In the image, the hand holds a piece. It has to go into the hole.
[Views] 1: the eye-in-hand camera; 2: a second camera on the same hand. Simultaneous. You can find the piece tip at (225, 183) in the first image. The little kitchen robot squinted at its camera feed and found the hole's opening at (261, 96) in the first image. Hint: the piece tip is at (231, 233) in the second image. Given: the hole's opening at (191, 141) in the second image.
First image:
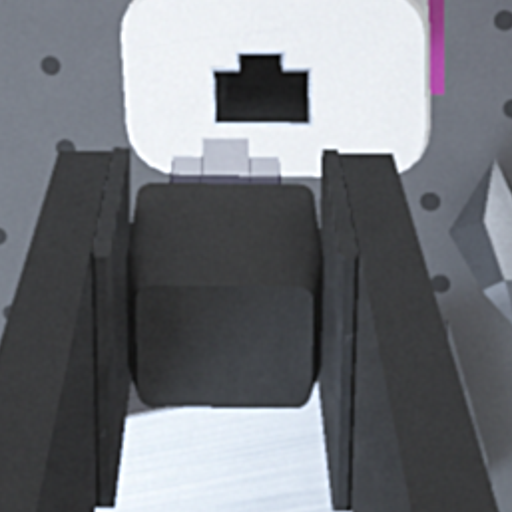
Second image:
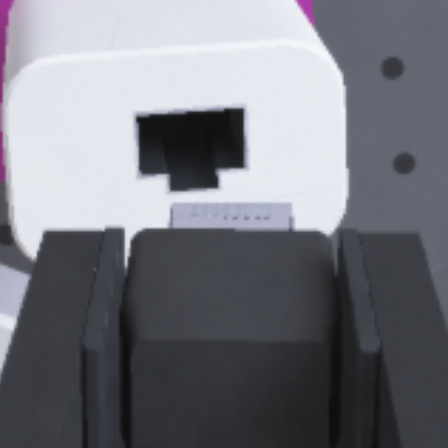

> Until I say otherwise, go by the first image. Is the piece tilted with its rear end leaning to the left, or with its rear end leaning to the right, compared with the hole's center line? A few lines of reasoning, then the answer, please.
Tip at (225, 183)
30 mm back along its center line: (224, 319)
If it were straight, that would be at (184, 318)
The difference has a component of 38.9 px to the right
At about 11.27 px/mm, that's 38.9 / 11.27 = 3.5 mm
Its rear end leans asin(3.5 / 30) = 7° that way, so its tip points to the left
Answer: right
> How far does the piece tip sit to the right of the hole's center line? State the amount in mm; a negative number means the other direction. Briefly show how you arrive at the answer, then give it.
Tip at (225, 183), hole at (261, 96)
Gap along the axis ≈ 27.7 mm
Pushed straight in, it lands at (251, 97)
Its miss has a component of 9.5 px to the left
Scale that way ≈ 7.81 px/mm
Offset = 9.5 / 7.81 = 1.2 mm
Answer: -1.2
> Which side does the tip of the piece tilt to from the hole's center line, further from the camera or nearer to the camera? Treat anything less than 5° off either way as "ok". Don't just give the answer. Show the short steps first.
If it were straight, the piece would be seen about 25° from end-on
It's seen about 24° from end-on
Its rear end leans 25 - 24 = 1° nearer to the camera, so its tip points further from the camera
Answer: ok
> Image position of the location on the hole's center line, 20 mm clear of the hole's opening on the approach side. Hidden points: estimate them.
(244, 156)
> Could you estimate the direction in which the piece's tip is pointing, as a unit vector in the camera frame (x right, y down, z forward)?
[0.02, -0.25, 0.97]
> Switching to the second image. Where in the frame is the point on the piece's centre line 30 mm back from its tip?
(230, 380)
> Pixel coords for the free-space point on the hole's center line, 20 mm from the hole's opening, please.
(209, 206)
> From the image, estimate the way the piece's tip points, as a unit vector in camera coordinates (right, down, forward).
[0.02, -0.25, 0.97]
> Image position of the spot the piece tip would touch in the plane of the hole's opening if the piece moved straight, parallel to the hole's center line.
(202, 140)
